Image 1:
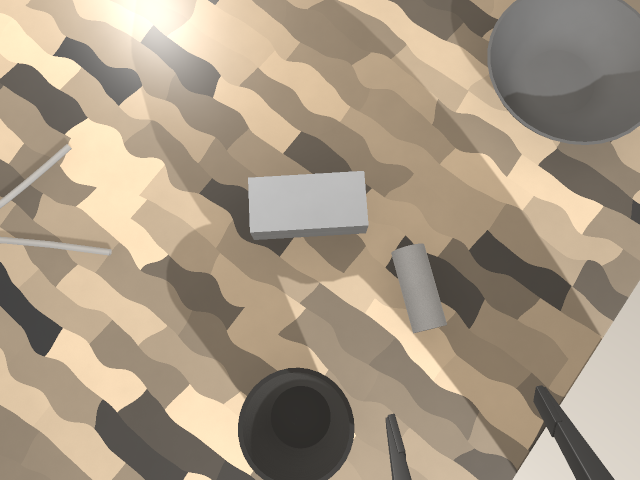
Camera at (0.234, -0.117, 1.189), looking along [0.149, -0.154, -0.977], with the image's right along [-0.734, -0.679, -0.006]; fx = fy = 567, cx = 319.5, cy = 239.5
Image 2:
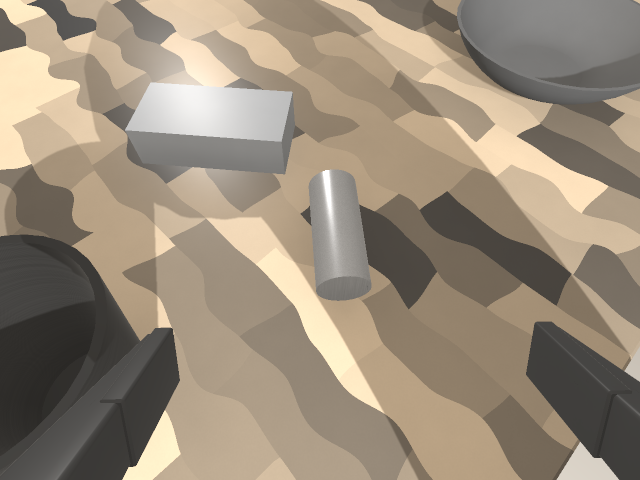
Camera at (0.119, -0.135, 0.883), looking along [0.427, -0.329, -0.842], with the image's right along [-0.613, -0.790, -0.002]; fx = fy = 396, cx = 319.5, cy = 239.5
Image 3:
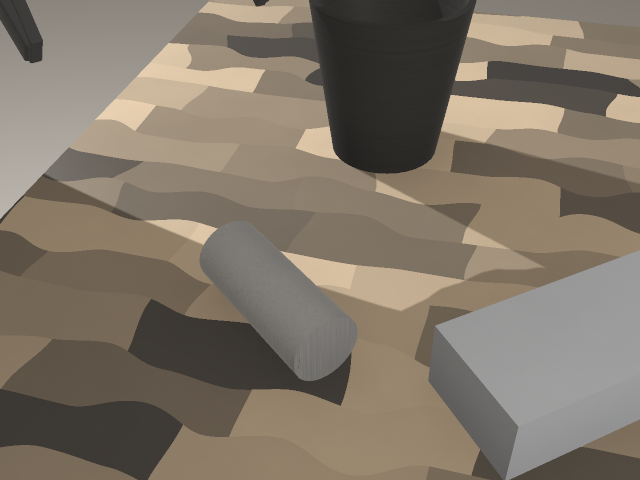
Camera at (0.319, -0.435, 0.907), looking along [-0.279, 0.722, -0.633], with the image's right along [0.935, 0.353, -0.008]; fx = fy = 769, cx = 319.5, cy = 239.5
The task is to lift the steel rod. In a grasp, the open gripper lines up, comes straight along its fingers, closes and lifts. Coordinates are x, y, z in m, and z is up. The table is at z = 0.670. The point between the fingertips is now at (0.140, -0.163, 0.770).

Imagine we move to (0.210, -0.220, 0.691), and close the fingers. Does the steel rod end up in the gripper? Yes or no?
Yes
